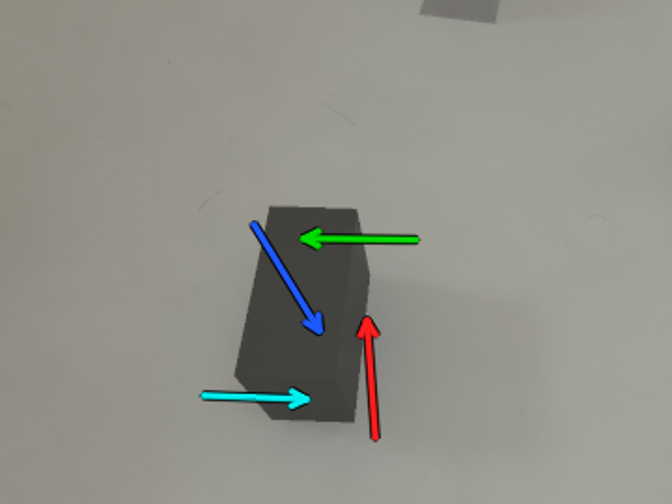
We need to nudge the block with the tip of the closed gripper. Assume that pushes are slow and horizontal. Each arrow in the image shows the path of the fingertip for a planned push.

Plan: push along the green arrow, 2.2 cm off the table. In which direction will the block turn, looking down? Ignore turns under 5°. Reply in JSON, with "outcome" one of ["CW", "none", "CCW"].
{"outcome": "CCW"}
